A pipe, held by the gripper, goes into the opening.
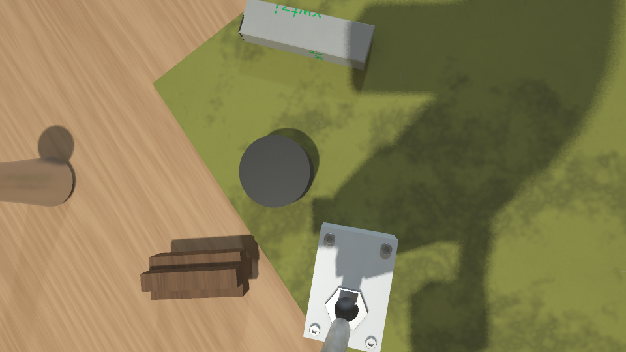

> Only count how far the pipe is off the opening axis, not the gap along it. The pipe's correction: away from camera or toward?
Toward the camera.
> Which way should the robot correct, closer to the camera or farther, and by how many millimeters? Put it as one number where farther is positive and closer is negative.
-6 mm
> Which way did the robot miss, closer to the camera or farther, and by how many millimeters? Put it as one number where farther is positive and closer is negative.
+6 mm
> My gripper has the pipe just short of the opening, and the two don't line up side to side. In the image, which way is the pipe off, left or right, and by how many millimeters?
Left, 3 mm
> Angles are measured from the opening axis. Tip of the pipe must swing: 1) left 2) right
1
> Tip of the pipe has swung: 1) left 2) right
2
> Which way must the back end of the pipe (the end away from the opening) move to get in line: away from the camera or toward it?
Away from the camera
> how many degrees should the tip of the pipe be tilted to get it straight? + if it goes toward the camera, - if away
+10°
